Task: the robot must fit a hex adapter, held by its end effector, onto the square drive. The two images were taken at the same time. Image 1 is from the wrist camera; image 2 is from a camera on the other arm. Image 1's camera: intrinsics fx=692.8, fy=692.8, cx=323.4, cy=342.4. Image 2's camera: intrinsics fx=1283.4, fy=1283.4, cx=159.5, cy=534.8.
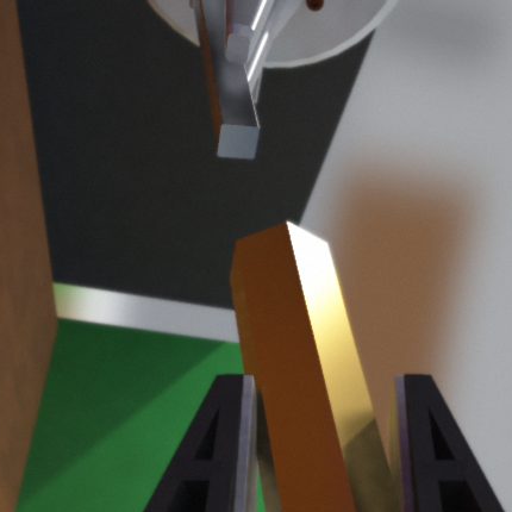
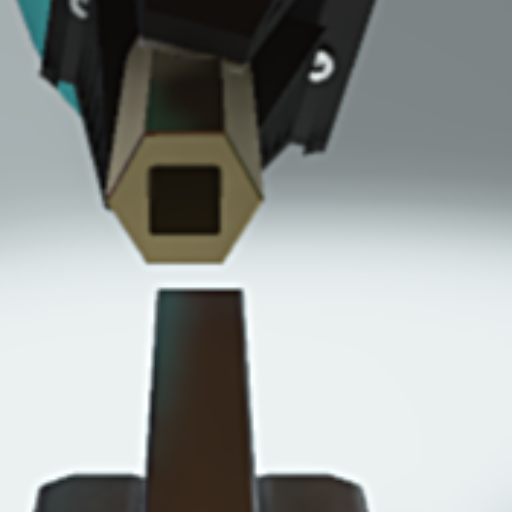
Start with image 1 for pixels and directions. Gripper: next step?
Shift the hex adapter 2 mm to the left and 1 mm further from the camera. Then guide it straight on.
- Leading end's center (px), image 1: (277, 259)
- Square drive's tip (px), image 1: (238, 142)
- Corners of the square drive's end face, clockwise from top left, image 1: (221, 123), (260, 127), (254, 159), (216, 156)
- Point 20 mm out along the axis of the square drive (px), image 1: (254, 223)
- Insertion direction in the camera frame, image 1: [-0.19, -0.78, 0.60]
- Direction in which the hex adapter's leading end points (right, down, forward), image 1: [-0.19, -0.78, 0.60]
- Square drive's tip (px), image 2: (200, 328)
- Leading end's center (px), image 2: (184, 201)
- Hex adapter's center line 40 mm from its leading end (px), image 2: (188, 71)
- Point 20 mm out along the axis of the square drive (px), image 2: (200, 219)
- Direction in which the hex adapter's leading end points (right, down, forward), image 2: [-0.03, 0.59, -0.81]
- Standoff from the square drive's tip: 29 mm
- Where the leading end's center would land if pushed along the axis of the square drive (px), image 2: (180, 351)
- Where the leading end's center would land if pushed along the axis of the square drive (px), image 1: (250, 135)
